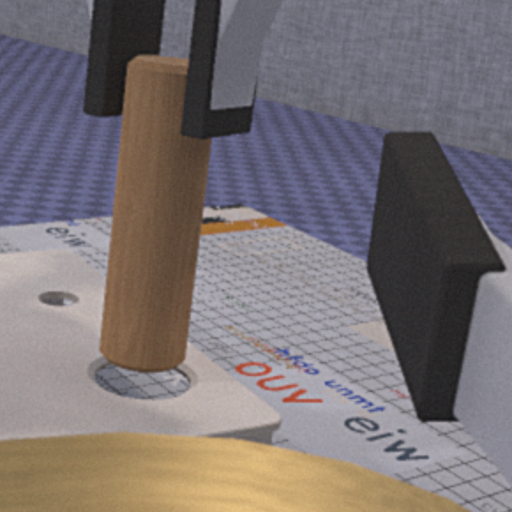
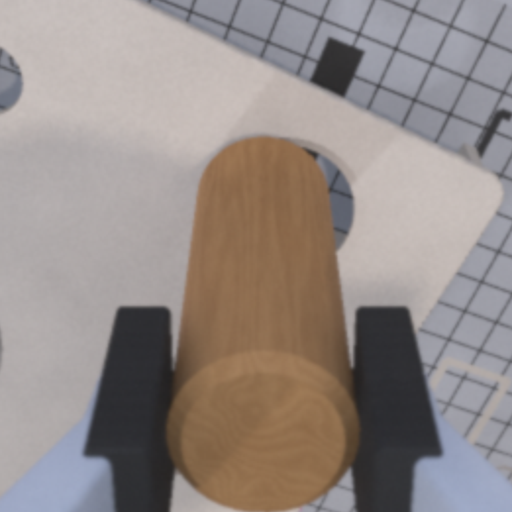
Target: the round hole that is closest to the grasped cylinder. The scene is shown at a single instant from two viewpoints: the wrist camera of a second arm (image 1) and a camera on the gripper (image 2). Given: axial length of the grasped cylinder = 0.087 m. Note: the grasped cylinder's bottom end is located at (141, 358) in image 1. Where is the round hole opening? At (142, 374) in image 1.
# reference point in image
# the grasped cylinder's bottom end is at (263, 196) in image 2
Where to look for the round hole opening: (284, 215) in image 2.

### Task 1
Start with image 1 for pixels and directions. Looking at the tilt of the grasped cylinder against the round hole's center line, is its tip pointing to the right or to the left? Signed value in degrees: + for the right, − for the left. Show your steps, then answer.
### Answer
Tip at (141, 358)
50 mm back along its center line: (160, 192)
If it were straight, that would be at (156, 193)
The difference has a component of 3.5 px to the right
At about 3.58 px/mm, that's 3.5 / 3.58 = 1.0 mm
Its back end leans asin(1.0 / 50) = 1° that way, so its tip points to the left
=> -1

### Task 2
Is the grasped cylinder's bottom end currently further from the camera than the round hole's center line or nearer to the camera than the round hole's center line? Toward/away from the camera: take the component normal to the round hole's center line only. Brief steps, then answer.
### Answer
Image 1: tip at (141, 358), round hole at (142, 374)
Image 2: tip at (263, 196), round hole at (284, 215)
Let g be the gap along the axis, d the offset away from image 1's camera, and s the offset to the right in image 1
s ≈ -0.7 mm
In image 1 it looks 4.5 mm out along the axis: 0.91 g + 0.42 d = 4.5
In image 2 it looks -3.7 mm out along the axis: 0.43 g - 0.78 d - 0.46 s = -3.7
Solving: g = 2.0 mm, d = 6.3 mm
=> further

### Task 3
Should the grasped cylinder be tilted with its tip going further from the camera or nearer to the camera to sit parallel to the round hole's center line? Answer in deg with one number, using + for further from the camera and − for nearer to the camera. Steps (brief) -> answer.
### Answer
Tip at (141, 358)
50 mm back along its center line: (160, 192)
If it were straight, that would be at (156, 193)
The difference has a component of 2.4 px further from the camera
At about 0.95 px/mm, that's 2.4 / 0.95 = 2.5 mm
Its back end leans asin(2.5 / 50) = 3° that way, so its tip points nearer to the camera
=> 3
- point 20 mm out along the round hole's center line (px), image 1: (148, 309)
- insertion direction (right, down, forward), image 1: [-0.08, 0.96, 0.29]
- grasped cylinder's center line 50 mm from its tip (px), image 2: (263, 314)
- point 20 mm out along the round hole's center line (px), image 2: (287, 262)
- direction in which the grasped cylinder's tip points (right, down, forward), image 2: [0.00, -0.51, 0.86]
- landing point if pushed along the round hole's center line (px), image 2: (262, 192)
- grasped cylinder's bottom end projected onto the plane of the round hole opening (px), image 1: (141, 365)

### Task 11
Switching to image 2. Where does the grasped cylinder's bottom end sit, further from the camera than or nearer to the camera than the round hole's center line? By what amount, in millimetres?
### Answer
nearer, 5.0 mm

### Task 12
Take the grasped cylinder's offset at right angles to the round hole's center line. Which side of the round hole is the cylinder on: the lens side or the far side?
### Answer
the lens side
